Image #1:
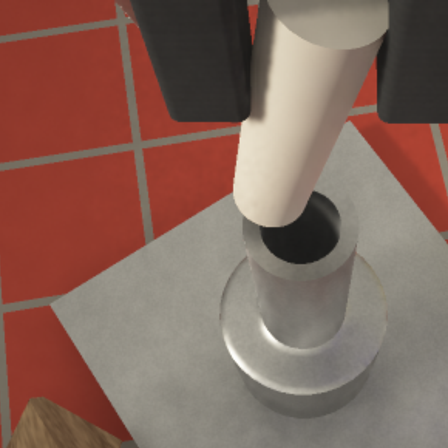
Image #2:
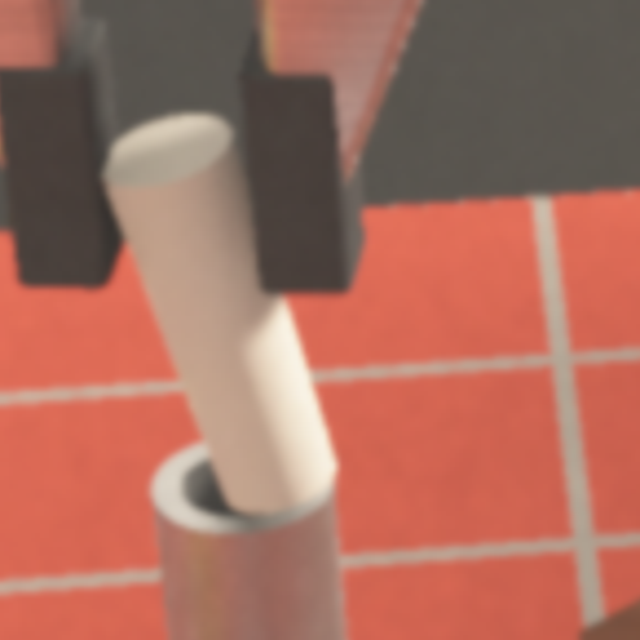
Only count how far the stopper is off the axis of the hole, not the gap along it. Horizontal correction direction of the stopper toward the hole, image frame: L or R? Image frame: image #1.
R
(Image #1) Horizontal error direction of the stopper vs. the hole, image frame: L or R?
L
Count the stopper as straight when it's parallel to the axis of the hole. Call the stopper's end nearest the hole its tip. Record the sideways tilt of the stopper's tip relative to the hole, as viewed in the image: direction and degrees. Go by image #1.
Left, 12.1°
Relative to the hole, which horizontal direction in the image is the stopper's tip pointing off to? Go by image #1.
Left
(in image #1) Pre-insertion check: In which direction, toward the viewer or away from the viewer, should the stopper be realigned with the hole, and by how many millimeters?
Toward the viewer, 4.9 mm
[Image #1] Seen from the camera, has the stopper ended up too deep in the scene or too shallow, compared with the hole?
Too deep
